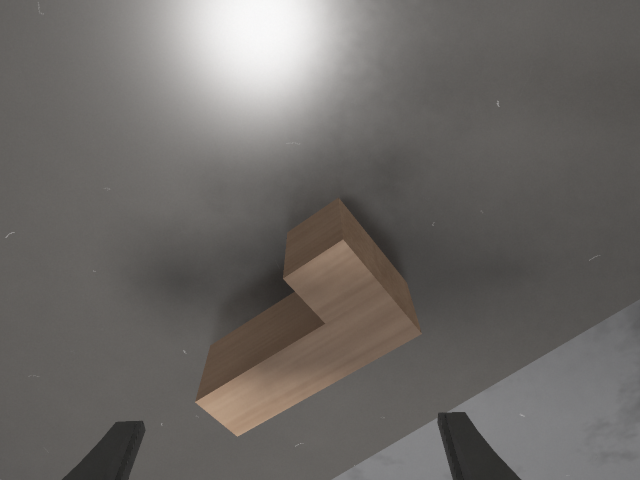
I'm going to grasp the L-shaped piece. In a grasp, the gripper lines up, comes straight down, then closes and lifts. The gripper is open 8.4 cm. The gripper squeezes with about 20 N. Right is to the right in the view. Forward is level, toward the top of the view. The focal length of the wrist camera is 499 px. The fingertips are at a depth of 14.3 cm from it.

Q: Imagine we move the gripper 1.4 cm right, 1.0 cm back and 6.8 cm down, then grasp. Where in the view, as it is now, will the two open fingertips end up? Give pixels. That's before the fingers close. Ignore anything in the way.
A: (231, 309) and (434, 303)

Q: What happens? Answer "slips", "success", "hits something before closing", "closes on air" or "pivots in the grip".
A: success

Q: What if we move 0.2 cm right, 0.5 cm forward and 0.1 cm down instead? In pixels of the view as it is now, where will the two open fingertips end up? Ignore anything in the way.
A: (150, 407) and (446, 399)

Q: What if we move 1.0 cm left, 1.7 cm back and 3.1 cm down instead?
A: (151, 389) and (386, 382)

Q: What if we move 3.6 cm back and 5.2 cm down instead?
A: (197, 383) and (400, 378)
